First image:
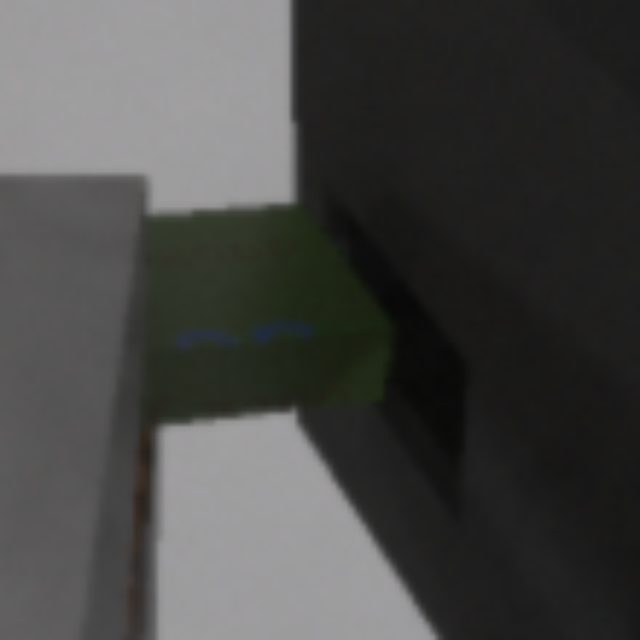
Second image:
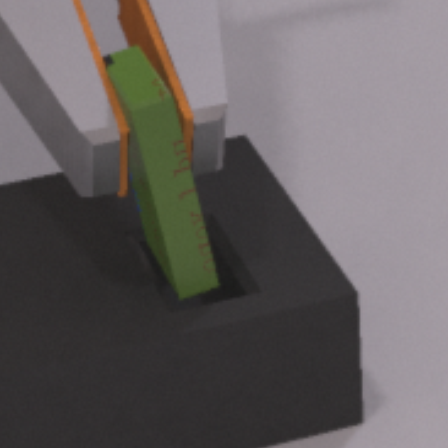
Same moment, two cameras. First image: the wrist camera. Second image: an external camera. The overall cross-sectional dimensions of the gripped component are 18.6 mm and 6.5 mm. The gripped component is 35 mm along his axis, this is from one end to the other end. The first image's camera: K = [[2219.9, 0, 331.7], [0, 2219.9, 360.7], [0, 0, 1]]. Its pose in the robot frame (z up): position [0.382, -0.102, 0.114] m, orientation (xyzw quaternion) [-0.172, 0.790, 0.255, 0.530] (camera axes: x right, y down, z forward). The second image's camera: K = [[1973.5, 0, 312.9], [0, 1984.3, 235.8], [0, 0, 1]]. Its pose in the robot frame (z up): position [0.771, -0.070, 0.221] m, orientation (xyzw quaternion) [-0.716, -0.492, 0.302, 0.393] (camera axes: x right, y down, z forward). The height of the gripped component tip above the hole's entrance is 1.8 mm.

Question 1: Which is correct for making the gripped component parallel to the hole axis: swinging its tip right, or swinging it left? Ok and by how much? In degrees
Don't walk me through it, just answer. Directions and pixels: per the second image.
8° left
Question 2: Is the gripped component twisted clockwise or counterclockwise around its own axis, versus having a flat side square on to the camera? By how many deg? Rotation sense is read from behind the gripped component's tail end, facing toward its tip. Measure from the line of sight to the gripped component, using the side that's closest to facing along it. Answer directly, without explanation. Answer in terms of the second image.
9° counterclockwise
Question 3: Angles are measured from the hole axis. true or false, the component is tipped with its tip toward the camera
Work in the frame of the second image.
false
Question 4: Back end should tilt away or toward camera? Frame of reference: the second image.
away
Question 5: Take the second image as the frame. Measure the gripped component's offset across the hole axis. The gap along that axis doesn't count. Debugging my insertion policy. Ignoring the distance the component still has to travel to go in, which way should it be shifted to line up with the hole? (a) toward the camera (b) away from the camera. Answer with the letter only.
b
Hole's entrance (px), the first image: [388, 346]
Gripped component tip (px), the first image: [347, 297]
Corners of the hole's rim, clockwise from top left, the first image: [329, 204], [457, 369], [451, 497], [329, 326]
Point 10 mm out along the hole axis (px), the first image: [265, 375]
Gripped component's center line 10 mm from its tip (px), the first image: [224, 309]
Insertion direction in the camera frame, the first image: [0.93, -0.22, 0.31]
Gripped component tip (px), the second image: [183, 266]
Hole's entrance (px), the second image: [191, 260]
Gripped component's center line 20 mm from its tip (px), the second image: [155, 159]
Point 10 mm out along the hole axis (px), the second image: [186, 206]
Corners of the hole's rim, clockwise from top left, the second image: [137, 233], [204, 218], [248, 289], [177, 305]
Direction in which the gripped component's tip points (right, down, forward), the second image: [0.17, 0.82, 0.55]
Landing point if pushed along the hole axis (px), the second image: [184, 275]
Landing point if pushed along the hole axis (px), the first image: [368, 292]
